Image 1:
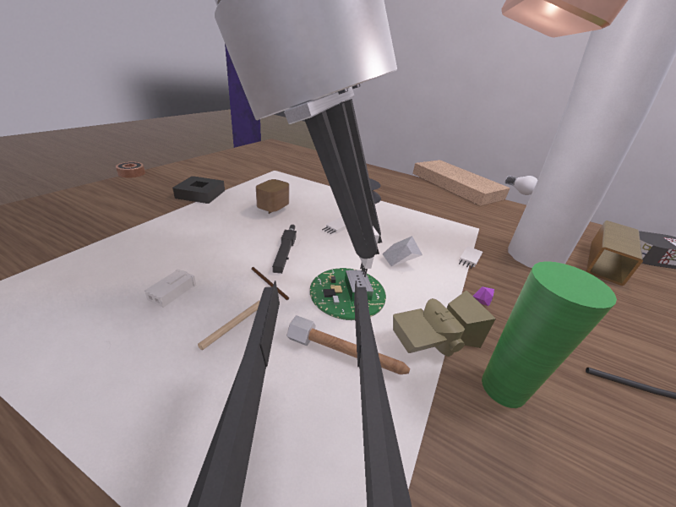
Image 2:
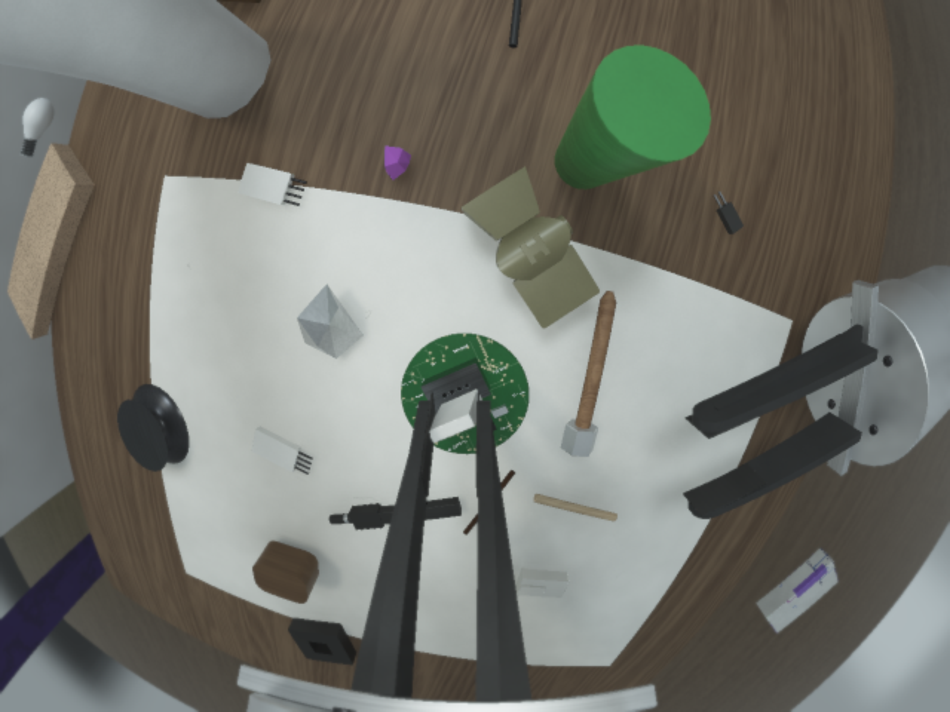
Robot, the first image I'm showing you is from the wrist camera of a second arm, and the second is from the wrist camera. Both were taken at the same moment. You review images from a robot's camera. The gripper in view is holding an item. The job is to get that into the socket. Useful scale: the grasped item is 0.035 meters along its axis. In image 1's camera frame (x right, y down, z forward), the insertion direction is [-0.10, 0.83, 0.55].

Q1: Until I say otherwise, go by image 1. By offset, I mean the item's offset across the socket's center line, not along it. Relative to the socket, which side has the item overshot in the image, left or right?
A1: Right
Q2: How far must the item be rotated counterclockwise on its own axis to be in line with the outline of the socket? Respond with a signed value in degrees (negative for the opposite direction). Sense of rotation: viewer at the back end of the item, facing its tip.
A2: -2
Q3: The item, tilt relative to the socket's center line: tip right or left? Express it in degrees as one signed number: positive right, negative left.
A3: -3
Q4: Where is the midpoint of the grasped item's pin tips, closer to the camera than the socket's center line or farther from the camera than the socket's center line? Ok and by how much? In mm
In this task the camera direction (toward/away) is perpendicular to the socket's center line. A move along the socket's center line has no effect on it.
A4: closer, 4.4 mm
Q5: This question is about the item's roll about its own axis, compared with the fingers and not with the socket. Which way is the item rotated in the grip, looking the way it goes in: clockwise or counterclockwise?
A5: counterclockwise
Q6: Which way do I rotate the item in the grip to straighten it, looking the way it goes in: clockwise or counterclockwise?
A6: clockwise
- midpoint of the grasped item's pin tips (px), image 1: [362, 272]
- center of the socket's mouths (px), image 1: [359, 280]
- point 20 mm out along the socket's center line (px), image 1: [362, 258]
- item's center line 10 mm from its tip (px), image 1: [365, 261]
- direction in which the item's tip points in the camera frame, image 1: [-0.15, 0.86, 0.48]
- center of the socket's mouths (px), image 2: [455, 390]
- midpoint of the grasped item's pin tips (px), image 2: [464, 395]
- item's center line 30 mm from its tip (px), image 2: [452, 423]
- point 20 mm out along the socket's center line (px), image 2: [452, 408]
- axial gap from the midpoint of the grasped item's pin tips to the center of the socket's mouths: 10.7 mm
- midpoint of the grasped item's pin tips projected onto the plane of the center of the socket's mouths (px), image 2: [465, 386]
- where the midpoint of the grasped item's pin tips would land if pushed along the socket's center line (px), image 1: [360, 284]
